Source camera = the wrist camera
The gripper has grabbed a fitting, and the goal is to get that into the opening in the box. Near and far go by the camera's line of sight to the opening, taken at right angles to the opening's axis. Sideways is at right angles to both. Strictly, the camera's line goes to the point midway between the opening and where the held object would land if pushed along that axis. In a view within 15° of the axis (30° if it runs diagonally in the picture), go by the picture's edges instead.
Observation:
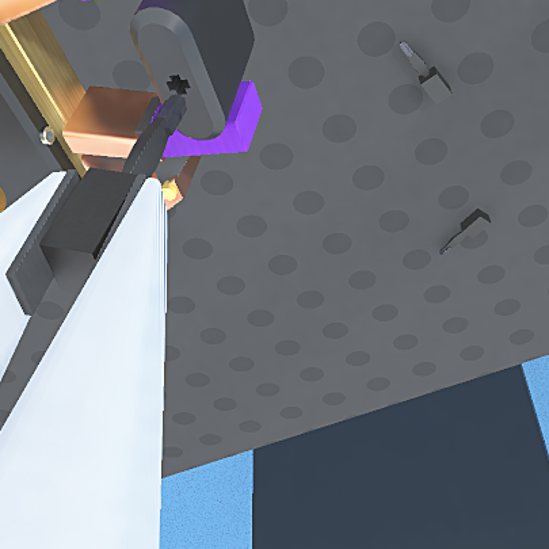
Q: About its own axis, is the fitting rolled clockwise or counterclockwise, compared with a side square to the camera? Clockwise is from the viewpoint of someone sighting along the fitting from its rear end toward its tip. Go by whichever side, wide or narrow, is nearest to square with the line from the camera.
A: Counterclockwise
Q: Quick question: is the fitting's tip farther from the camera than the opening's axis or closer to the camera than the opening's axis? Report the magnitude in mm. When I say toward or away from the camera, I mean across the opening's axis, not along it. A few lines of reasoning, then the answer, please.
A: Tip at (180, 98), opening at (178, 85)
Gap along the axis ≈ 8.8 mm
Pushed straight in, it lands at (190, 75)
Its miss has a component of 13.5 px closer to the camera
Scale that way ≈ 3.34 px/mm
Offset = 13.5 / 3.34 = 4.0 mm
Final answer: 4.0 mm closer
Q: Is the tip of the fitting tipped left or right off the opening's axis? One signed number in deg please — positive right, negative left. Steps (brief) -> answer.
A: Tip at (180, 98)
50 mm back along its center line: (82, 261)
If it were straight, that would be at (109, 264)
The difference has a component of 25.4 px left
At about 5.74 px/mm, that's 25.4 / 5.74 = 4.4 mm
Its rear end leans asin(4.4 / 50) = 5° that way, so its tip points right
Final answer: 5
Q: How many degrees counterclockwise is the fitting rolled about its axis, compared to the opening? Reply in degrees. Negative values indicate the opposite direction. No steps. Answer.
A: -11
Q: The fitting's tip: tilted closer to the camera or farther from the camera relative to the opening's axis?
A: Closer
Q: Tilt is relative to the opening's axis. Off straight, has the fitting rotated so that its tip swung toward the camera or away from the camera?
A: Toward the camera
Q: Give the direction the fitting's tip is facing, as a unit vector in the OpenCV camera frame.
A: [0.22, -0.75, 0.62]
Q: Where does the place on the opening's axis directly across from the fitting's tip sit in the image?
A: (168, 107)
